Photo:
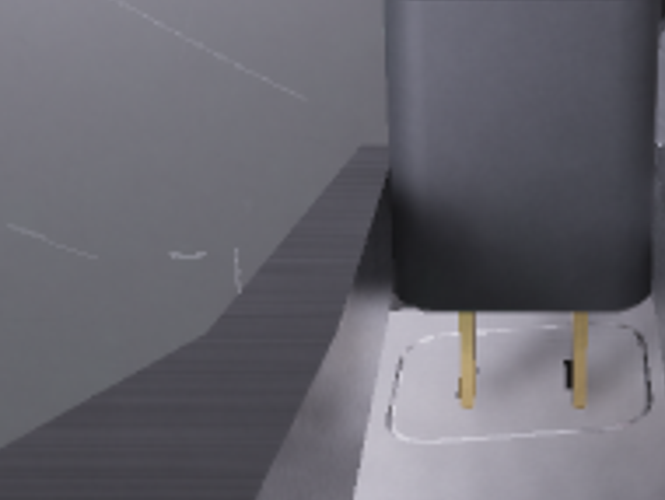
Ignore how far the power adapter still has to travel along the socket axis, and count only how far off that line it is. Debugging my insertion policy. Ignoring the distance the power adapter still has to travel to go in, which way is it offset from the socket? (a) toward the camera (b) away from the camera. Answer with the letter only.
a
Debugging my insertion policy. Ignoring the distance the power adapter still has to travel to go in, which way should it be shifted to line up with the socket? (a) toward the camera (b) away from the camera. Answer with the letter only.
b
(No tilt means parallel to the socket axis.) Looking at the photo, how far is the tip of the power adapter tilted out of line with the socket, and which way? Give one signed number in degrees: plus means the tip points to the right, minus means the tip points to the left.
-5°
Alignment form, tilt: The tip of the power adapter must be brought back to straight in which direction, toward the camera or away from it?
The tip must be brought back 2° toward the camera.
